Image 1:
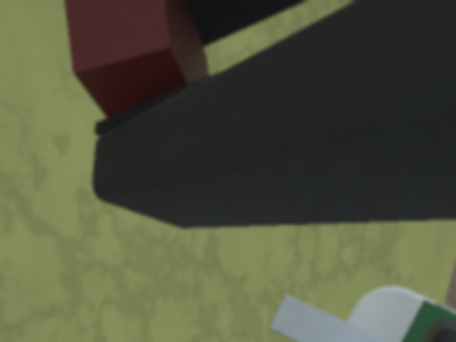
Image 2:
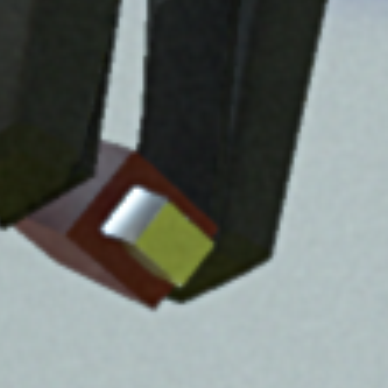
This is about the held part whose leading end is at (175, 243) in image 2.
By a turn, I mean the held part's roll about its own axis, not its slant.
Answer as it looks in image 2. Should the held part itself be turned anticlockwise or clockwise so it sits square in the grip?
anticlockwise
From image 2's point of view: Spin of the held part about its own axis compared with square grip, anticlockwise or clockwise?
clockwise
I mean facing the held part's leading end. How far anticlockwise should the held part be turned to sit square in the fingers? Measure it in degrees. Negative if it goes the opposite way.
+13
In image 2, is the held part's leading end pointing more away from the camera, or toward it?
toward
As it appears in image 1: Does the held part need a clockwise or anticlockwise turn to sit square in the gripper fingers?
clockwise
